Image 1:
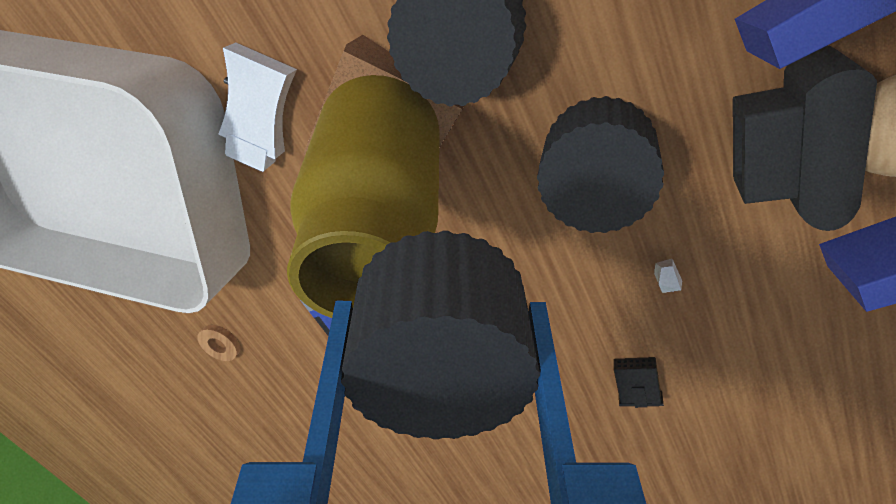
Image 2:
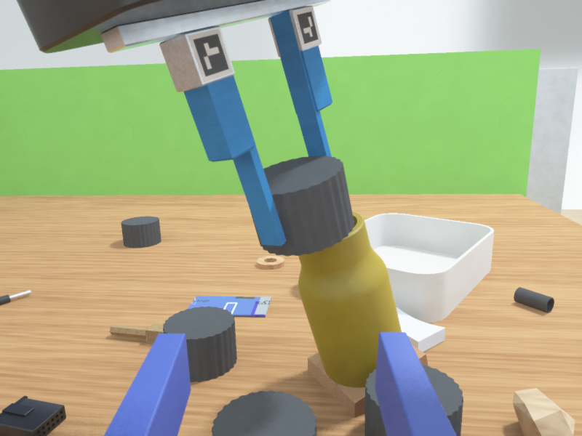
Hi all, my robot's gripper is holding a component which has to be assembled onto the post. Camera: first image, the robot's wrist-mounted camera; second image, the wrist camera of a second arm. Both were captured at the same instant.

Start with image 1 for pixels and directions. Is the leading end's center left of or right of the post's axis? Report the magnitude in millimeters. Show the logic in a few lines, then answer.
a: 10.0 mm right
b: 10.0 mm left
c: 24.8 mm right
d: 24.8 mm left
Leading end at (440, 297), post at (353, 282)
Gap along the axis ≈ 11.6 mm
Pushed straight on, it lands at (440, 267)
Its miss has a component of 85.7 px right
Scale that way ≈ 3.45 px/mm
Offset = 85.7 / 3.45 = 24.8 mm
=> c

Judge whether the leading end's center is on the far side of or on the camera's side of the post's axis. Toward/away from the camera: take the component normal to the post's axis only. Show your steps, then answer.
Image 1: leading end at (440, 297), post at (353, 282)
Image 2: leading end at (306, 230), post at (327, 226)
Let g be the gap along the axis, d the offset away from image 1's camera, and s the offset to the right in image 1
s ≈ 24.8 mm
In image 1 it looks 0.1 mm out along the axis: 0.73 g + 0.68 d - 0.07 s = 0.1
In image 2 it looks -10.0 mm across the axis (right is positive): -0.73 d - 0.68 s = -10.0
Solving: g = 11.3 mm, d = -9.4 mm
=> camera's side

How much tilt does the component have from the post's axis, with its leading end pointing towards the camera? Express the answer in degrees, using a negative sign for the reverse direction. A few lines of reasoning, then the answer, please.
If it were straight, the component would be seen about 48° from end-on
It's seen about 44° from end-on
Its rear end leans 48 - 44 = 4° towards the camera, so its leading end points away from the camera
=> -4

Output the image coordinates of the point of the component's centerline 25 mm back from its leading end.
(440, 371)

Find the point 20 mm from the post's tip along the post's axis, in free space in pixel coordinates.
(343, 336)

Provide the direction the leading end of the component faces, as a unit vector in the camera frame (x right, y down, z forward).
[-0.01, -0.63, 0.78]

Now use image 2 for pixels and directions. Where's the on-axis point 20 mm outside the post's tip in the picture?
(317, 192)

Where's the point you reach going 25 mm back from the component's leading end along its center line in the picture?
(294, 181)

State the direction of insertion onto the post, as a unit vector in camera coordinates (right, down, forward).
[0.28, 0.89, 0.35]

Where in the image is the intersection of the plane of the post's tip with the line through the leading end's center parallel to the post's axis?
(312, 252)
